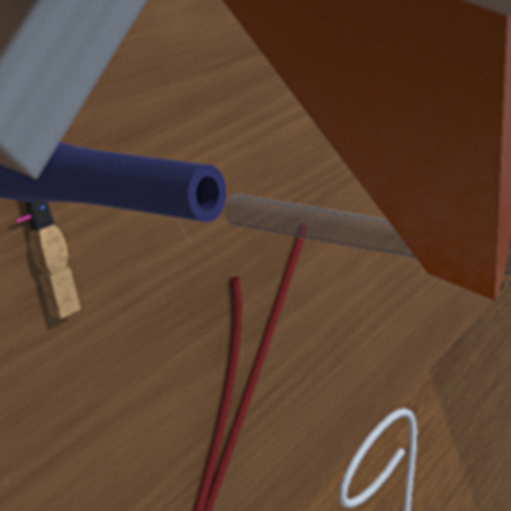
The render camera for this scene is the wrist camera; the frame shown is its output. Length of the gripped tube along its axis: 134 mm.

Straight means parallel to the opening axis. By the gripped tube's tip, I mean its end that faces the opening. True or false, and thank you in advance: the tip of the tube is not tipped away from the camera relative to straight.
True
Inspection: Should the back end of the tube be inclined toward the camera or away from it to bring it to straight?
The back end should be inclined 2° toward the camera.
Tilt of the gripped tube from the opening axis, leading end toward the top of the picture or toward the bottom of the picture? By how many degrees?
Up, 1 degree
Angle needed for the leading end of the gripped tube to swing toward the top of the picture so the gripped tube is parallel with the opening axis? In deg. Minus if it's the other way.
-1
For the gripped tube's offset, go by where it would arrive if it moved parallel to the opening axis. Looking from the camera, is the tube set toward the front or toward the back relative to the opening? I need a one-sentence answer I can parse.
It is set toward the front.
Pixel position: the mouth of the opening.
(207, 193)
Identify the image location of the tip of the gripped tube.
(234, 209)
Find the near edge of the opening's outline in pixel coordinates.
(196, 191)
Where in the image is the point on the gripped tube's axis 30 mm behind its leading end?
(357, 231)
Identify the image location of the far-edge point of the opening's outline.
(219, 195)
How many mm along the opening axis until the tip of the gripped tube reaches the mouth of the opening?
9 mm
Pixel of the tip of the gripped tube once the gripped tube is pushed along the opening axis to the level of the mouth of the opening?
(202, 204)
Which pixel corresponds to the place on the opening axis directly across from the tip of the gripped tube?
(240, 198)
